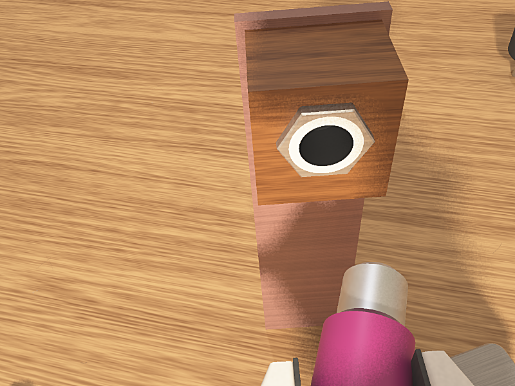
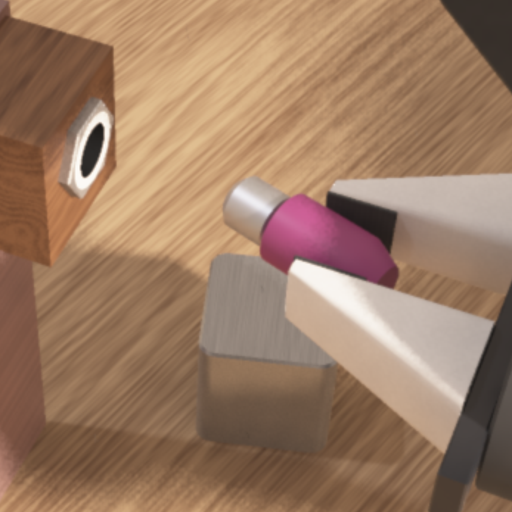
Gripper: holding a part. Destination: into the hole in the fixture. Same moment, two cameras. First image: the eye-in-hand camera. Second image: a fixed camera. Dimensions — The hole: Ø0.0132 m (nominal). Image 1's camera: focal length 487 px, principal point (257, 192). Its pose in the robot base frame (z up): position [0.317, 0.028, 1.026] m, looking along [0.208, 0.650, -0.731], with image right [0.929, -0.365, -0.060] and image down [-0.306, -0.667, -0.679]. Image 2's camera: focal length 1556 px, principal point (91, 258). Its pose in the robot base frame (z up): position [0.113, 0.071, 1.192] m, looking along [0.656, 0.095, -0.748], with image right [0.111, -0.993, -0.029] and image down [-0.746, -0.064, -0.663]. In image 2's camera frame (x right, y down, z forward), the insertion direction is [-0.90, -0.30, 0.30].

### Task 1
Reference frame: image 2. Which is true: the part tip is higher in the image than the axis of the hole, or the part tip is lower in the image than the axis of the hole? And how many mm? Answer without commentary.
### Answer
0.5 mm lower

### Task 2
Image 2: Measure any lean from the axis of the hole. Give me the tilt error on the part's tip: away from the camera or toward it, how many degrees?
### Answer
Away from the camera, 13°

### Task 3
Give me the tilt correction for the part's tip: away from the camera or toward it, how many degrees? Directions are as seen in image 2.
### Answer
Toward the camera, 13°

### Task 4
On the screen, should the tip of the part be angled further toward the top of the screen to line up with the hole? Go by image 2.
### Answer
No

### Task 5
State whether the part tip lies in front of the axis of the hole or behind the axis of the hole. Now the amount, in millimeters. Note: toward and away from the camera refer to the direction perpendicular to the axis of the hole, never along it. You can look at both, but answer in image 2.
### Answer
9.7 mm behind
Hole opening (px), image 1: (326, 146)
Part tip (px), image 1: (376, 275)
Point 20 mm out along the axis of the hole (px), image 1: (339, 208)
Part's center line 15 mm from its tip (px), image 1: (367, 340)
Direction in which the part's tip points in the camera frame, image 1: [0.27, -0.71, 0.65]
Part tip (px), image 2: (235, 197)
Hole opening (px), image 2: (92, 150)
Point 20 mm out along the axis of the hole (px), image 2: (174, 176)
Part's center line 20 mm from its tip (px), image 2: (306, 240)
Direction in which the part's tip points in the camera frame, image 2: [-0.72, -0.50, 0.48]
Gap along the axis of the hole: 32.3 mm
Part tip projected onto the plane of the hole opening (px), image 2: (104, 156)
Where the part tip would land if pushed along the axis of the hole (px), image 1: (349, 166)
